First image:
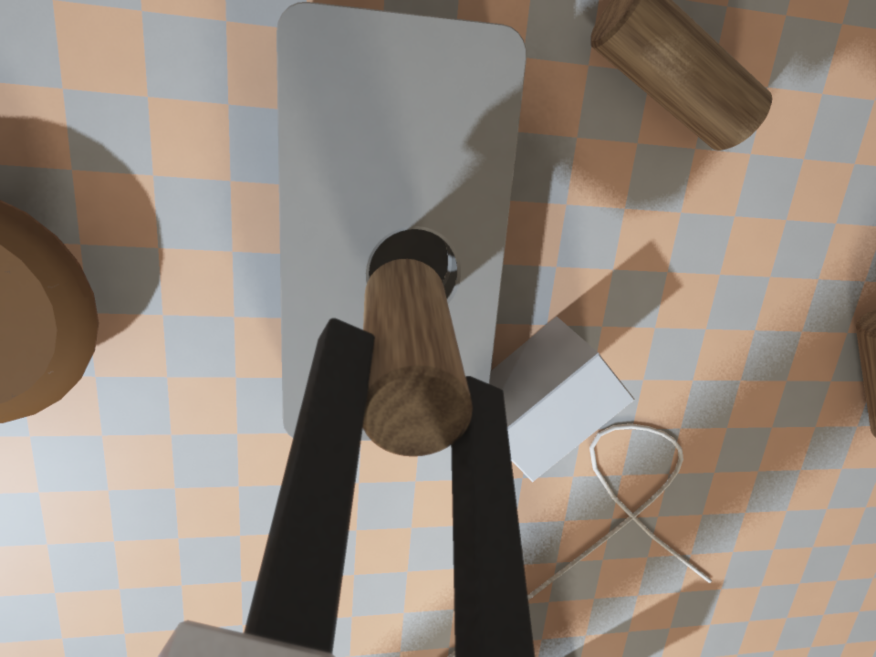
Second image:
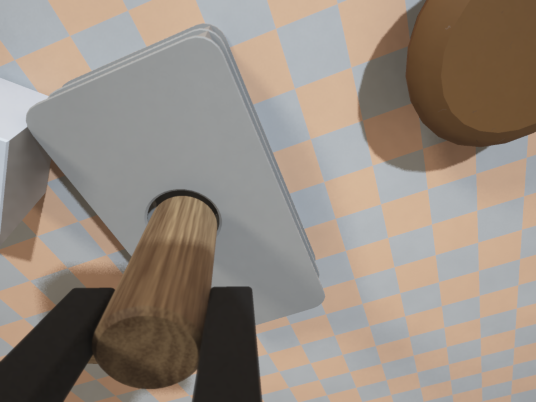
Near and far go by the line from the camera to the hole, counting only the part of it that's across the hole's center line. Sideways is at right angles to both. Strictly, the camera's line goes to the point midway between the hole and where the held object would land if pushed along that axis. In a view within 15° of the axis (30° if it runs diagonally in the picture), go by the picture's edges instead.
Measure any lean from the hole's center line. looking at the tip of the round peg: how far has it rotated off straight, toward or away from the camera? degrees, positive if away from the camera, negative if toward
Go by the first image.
-6°
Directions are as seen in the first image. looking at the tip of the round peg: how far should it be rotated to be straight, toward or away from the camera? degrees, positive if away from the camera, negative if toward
+6°
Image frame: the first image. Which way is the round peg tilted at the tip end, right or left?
Right
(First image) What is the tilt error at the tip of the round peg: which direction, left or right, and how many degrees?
Right, 8°
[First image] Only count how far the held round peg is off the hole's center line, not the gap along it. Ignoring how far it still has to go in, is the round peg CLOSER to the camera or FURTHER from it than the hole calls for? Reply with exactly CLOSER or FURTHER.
FURTHER
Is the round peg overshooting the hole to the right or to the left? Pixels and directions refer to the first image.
left
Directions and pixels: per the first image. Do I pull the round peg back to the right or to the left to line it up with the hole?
right
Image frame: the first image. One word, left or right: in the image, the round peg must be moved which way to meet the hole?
right
